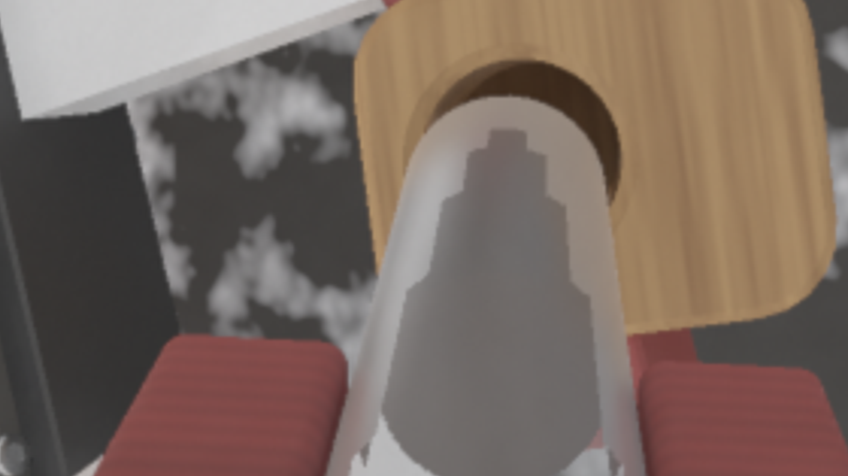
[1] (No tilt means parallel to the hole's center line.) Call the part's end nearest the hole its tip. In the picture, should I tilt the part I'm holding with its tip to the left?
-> No

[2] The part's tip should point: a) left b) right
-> b

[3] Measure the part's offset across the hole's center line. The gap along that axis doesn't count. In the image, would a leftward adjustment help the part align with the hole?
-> No

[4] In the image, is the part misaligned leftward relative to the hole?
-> Yes

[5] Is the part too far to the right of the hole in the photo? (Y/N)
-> N

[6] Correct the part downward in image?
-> No

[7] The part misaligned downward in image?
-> Yes

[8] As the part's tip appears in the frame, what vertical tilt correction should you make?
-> Tip tilted down

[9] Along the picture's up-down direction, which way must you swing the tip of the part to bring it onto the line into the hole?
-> Downward
